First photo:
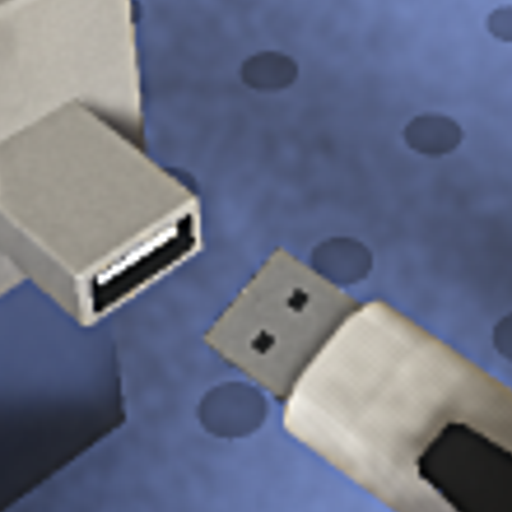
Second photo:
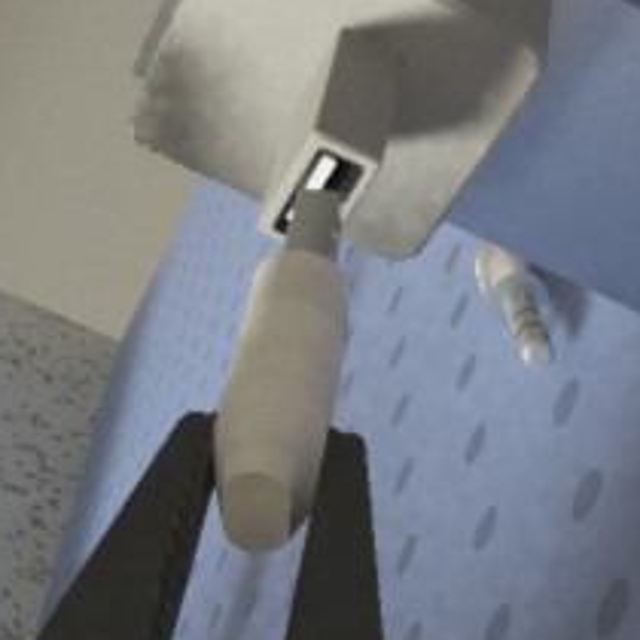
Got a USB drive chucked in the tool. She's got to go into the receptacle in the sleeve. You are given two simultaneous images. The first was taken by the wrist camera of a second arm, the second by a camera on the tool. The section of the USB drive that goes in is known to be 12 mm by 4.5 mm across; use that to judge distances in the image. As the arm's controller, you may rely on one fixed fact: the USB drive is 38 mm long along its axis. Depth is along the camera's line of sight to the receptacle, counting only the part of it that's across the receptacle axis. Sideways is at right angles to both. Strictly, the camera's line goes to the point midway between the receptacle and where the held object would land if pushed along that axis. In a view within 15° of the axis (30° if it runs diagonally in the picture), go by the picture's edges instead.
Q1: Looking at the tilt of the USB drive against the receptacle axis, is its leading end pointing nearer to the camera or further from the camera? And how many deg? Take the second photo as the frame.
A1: further, 3.6°
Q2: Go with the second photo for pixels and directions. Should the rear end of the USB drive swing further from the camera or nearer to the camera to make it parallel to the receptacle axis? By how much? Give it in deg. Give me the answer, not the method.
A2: further, 3.6°
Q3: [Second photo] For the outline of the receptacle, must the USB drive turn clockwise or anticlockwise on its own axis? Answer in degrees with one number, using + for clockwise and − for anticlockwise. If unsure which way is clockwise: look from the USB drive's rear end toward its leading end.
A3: 22.1
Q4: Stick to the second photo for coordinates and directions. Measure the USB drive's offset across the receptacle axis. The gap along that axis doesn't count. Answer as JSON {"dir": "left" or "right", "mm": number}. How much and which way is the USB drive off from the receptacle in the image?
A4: {"dir": "right", "mm": 1}
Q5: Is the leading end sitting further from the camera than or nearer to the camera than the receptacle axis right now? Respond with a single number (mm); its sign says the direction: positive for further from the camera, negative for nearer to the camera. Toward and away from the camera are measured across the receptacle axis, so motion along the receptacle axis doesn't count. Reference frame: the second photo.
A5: -4
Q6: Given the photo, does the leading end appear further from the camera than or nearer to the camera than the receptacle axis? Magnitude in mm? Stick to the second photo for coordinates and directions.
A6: nearer, 4 mm
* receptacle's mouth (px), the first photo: (143, 263)
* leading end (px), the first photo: (246, 300)
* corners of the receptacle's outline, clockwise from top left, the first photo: (92, 280), (189, 215), (192, 247), (96, 312)
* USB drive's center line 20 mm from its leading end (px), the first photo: (395, 408)
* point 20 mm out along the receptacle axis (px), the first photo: (276, 375)
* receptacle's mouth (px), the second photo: (317, 198)
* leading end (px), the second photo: (317, 237)
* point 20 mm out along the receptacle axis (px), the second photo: (285, 325)
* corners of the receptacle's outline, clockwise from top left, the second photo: (320, 148), (363, 168), (314, 246), (273, 227)
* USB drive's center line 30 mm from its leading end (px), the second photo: (271, 444)
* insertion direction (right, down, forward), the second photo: [0.12, -0.65, 0.75]
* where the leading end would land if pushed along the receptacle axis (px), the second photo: (334, 171)
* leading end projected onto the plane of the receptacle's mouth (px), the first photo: (175, 241)
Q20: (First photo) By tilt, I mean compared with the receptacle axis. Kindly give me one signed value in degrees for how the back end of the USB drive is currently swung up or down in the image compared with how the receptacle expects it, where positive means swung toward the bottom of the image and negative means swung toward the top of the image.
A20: -3.3°
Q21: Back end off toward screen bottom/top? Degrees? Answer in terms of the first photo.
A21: Toward screen top, 3.3°
